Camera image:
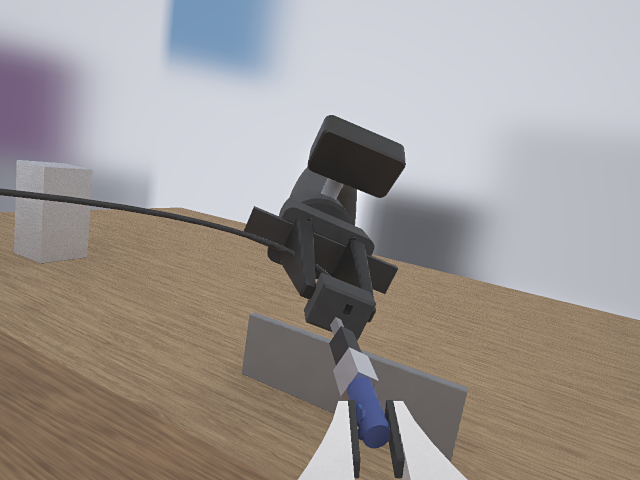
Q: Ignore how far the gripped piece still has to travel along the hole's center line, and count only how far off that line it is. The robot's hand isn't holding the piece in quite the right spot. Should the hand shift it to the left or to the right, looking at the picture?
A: It should shift it to the right.

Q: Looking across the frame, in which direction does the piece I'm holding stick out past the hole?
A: To the left.

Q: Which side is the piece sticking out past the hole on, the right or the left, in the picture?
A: left

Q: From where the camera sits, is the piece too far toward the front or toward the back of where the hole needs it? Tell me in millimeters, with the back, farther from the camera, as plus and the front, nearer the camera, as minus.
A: -4.8 mm

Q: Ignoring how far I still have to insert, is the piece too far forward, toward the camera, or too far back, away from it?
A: It's too far forward.

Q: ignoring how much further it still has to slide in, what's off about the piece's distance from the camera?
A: it's too close

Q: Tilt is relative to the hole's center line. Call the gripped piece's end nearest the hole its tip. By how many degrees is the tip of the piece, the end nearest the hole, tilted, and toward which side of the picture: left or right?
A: 2° to the left

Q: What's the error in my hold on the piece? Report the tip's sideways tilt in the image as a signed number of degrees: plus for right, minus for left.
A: -2°

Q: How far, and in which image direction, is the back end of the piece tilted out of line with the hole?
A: 2° to the right

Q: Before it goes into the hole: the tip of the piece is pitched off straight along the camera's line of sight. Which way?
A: Toward the lens

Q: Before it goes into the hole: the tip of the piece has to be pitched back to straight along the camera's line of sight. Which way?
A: Away from the lens

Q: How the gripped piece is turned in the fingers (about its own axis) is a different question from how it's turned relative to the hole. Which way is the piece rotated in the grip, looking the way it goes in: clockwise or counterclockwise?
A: clockwise

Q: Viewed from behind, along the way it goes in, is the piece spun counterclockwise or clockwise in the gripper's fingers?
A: clockwise
